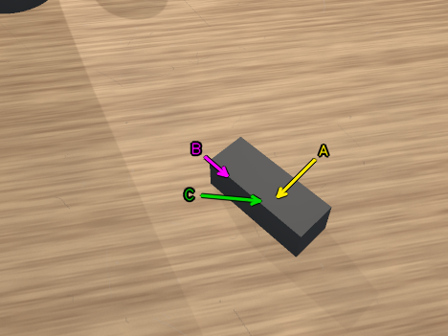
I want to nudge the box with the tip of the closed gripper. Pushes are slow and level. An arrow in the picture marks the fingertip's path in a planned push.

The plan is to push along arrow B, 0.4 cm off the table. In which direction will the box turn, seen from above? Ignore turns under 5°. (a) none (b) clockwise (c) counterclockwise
a
